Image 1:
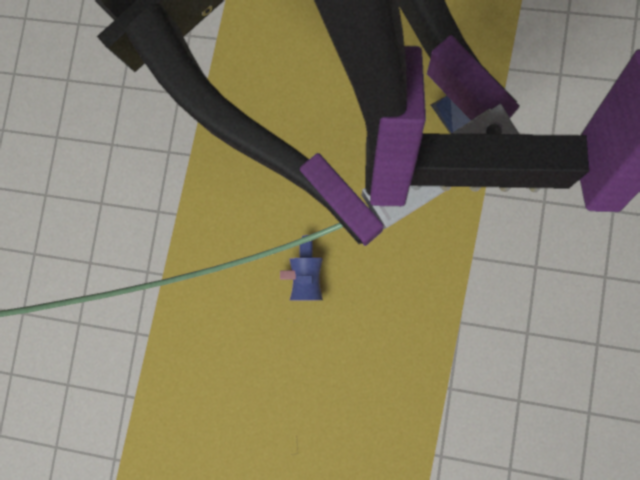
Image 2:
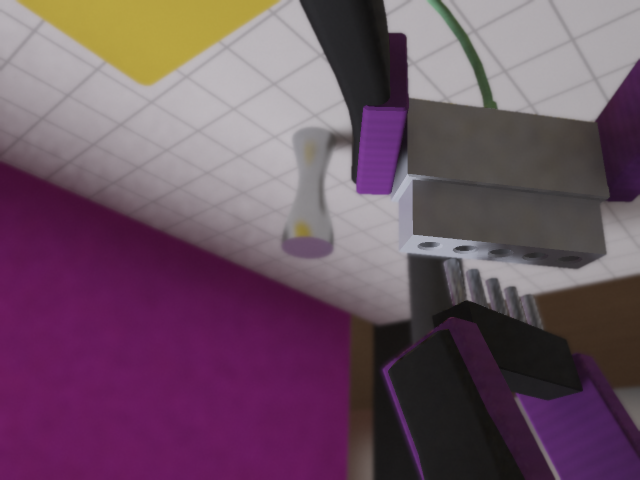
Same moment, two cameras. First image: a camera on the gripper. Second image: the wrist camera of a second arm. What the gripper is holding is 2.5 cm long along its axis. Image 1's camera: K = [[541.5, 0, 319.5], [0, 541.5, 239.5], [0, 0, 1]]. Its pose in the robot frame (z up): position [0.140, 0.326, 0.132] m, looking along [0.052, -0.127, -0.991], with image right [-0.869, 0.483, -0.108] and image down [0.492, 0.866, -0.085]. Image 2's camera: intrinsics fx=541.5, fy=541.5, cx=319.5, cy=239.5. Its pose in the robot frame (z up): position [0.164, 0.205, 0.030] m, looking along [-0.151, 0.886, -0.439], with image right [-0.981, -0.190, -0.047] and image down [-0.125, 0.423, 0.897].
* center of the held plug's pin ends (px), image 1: (474, 186)
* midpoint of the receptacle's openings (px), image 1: (445, 161)
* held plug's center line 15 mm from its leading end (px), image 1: (487, 166)
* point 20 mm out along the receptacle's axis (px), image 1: (460, 149)
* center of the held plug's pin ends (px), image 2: (491, 280)
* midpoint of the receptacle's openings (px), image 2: (500, 253)
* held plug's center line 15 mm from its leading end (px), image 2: (507, 341)
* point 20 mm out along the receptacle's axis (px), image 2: (506, 344)
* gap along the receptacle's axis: 3.1 mm
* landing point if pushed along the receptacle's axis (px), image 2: (490, 267)
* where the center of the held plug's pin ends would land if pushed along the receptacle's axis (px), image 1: (472, 187)

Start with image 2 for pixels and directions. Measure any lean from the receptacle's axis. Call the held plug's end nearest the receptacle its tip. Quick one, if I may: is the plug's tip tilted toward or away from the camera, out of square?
Away

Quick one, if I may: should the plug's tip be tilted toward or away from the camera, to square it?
Toward

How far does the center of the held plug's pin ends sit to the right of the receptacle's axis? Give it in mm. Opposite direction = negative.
-2.3

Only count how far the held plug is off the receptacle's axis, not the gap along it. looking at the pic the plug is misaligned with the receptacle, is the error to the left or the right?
to the left

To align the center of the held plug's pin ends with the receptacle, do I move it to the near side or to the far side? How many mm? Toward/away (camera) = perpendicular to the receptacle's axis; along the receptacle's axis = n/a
10.1 mm to the near side

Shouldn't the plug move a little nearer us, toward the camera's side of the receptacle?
Yes

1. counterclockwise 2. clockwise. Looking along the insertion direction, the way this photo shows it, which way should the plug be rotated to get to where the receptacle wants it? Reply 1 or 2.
1

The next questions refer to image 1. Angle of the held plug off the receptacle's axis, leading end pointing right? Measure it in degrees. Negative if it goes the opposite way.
1.0

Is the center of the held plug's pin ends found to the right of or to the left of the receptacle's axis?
right

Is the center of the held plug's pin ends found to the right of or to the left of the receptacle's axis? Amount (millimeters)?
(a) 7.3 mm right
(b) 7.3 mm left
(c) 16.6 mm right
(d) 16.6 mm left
a
